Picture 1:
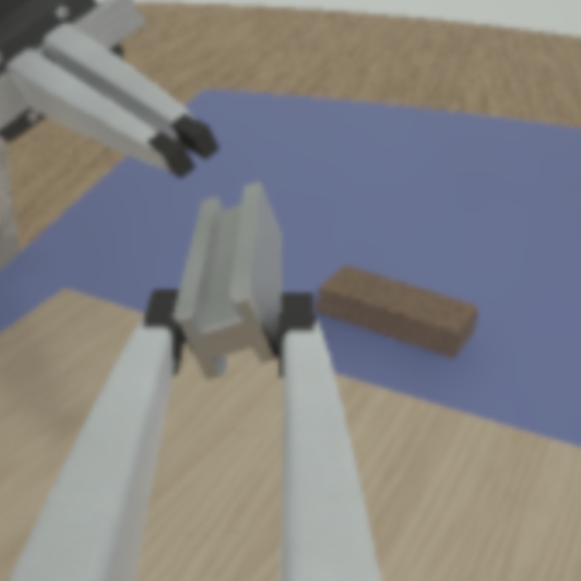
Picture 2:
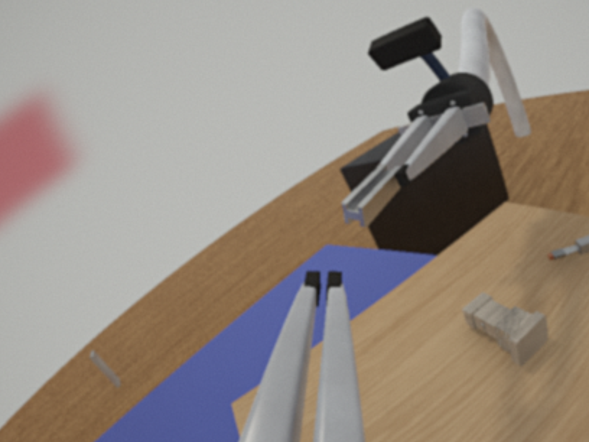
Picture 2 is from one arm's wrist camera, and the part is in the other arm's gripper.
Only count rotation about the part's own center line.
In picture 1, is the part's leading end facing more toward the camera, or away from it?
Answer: away

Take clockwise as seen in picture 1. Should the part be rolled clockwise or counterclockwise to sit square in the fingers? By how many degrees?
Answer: 21.5 deg clockwise
